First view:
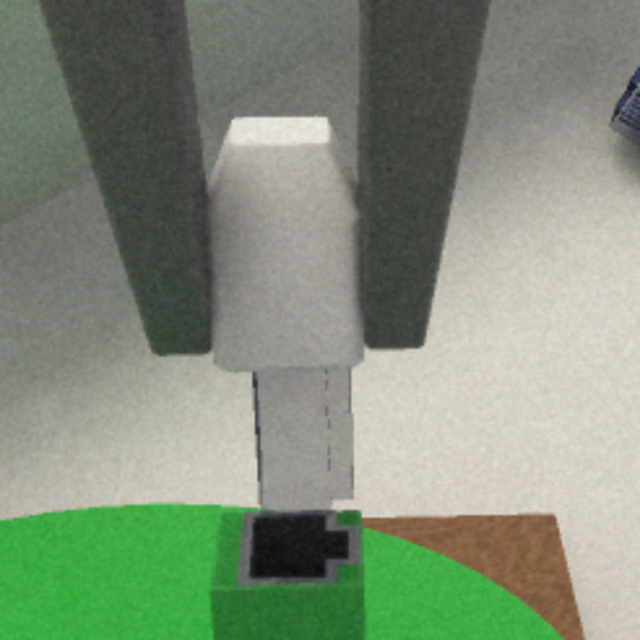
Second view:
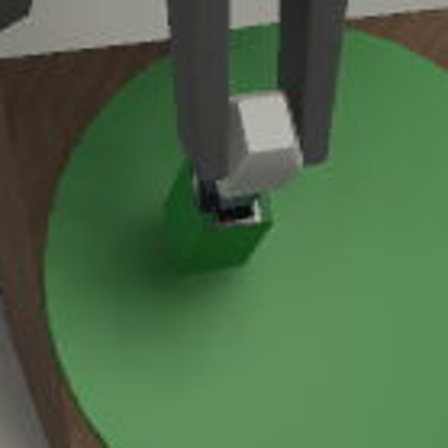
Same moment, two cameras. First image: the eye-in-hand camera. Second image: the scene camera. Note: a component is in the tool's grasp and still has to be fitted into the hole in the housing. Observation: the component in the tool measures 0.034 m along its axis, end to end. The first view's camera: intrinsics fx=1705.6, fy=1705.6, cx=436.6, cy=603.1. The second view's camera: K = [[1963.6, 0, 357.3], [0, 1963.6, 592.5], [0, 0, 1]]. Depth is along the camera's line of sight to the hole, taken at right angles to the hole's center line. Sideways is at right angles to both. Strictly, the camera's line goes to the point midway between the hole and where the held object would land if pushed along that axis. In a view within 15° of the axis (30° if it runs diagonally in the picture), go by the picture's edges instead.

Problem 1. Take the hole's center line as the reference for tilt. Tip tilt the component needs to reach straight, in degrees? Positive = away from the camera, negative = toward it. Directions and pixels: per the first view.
+2°
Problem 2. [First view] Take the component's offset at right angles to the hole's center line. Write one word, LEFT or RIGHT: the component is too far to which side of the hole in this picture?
RIGHT
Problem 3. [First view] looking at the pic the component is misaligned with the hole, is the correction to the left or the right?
to the left
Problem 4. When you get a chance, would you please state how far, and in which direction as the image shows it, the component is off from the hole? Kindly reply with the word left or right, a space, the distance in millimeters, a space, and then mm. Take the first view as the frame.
right 0.9 mm
